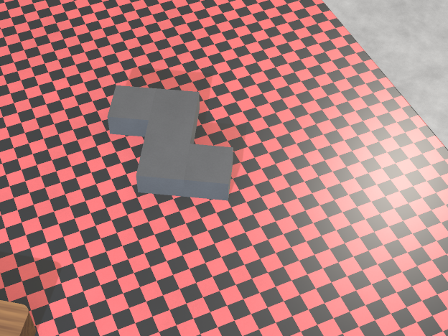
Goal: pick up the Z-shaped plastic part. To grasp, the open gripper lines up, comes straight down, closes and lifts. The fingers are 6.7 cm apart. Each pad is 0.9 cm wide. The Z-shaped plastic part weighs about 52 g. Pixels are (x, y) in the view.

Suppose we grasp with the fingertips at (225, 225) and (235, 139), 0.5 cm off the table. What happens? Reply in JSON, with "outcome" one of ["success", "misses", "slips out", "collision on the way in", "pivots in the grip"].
{"outcome": "success"}
